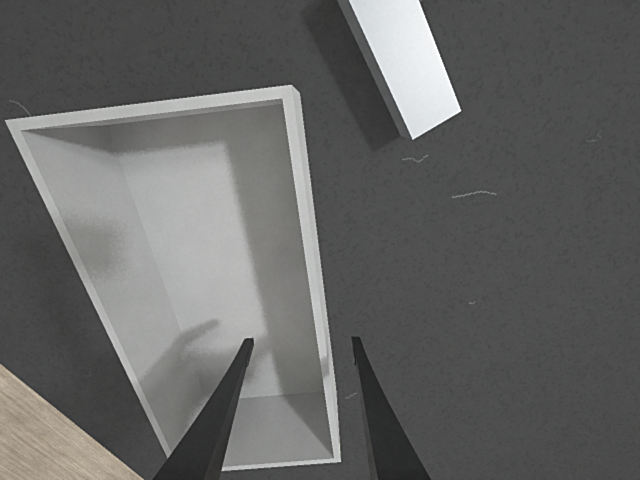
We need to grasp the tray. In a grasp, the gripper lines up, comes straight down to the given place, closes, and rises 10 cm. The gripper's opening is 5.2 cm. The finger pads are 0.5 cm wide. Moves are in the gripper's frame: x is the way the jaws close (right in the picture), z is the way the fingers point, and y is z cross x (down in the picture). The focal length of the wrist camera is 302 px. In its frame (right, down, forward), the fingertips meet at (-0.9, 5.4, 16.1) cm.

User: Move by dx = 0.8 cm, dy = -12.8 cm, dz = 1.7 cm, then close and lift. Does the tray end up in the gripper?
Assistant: No.

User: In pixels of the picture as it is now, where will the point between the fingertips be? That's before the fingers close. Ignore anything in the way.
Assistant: (313, 72)

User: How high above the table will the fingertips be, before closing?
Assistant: 3.1 cm

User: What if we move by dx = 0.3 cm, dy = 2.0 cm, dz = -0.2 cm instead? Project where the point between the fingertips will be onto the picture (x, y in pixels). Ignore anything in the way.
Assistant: (308, 370)

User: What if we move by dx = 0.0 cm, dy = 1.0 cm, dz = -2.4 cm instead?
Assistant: (300, 392)

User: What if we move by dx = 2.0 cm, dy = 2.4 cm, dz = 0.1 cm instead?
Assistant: (338, 371)

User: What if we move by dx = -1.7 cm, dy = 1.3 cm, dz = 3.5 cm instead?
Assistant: (280, 318)
